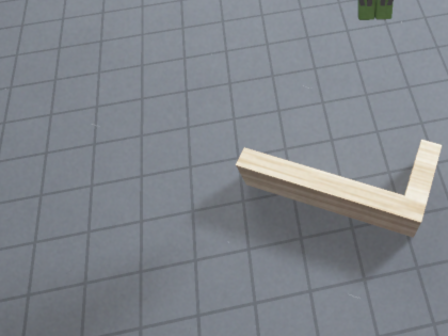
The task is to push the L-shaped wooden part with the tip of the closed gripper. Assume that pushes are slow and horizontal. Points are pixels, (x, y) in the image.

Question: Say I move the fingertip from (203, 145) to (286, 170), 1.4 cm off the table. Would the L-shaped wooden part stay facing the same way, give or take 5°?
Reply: Yes.
